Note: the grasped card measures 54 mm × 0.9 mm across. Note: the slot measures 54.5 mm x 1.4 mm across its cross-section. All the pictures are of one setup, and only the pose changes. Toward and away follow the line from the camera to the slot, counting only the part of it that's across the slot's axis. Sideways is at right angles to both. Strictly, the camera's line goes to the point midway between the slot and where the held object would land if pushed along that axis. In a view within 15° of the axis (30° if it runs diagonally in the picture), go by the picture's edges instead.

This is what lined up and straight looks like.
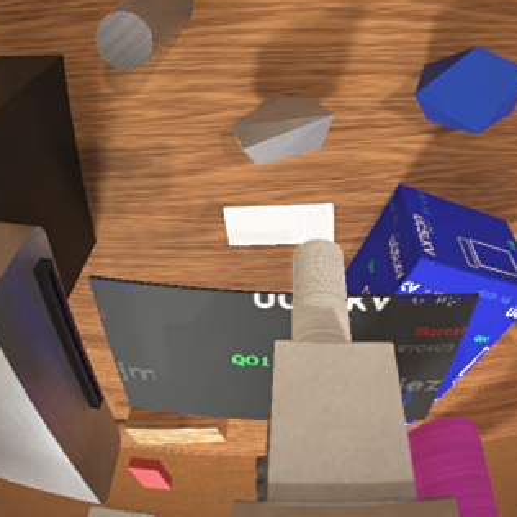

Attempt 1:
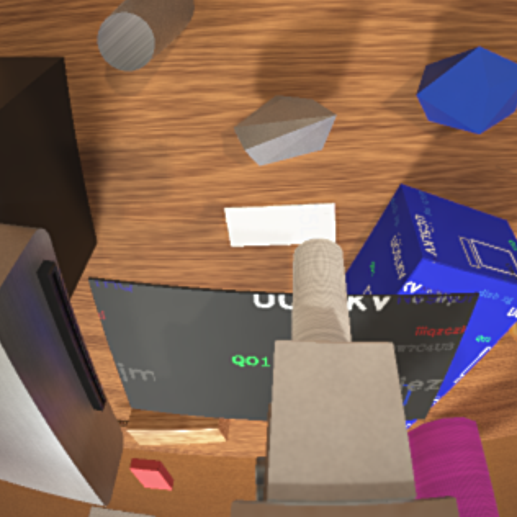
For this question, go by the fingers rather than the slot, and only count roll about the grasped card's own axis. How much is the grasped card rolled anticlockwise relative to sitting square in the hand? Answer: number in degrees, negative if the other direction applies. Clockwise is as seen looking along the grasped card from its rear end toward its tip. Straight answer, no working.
0.0

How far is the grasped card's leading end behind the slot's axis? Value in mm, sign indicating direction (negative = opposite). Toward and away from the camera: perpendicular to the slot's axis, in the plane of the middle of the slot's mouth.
-0.1
